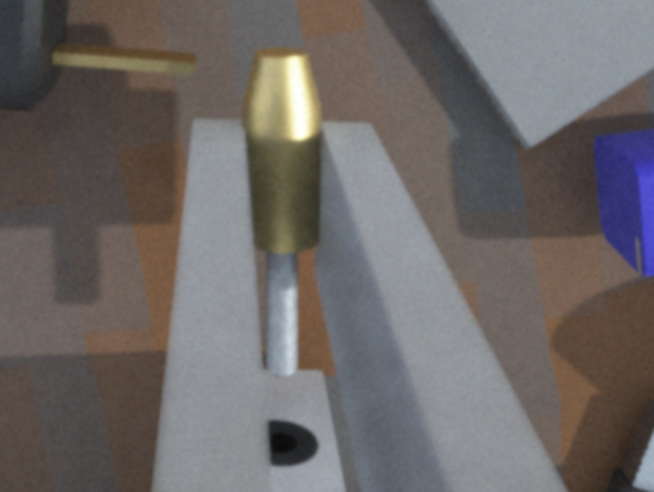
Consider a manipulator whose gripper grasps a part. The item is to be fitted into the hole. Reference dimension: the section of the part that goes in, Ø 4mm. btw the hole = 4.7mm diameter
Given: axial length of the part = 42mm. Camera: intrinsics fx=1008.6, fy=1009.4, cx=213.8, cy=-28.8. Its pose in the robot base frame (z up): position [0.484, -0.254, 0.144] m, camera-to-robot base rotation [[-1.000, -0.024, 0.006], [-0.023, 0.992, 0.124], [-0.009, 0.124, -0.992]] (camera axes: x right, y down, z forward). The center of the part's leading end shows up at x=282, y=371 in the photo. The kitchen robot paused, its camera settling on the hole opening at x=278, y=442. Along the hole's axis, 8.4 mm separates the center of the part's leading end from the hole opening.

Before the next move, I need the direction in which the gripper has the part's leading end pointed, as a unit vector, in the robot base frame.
[-0.03, 1.00, 0.00]
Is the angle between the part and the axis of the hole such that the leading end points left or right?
Right
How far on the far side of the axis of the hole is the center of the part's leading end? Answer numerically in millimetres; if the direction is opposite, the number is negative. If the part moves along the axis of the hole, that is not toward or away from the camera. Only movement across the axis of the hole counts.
2.3
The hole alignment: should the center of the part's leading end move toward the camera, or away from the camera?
Toward
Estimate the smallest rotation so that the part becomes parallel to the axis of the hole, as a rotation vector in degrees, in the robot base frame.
[0, 0, -2]
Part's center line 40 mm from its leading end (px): x=280, y=67
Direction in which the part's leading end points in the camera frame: [0.01, 0.99, 0.13]
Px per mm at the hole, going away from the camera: 4.6
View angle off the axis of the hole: 58°
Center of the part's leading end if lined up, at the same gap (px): x=280, y=380
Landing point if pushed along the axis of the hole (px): x=280, y=432
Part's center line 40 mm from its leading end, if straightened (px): x=292, y=67
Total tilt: 2°
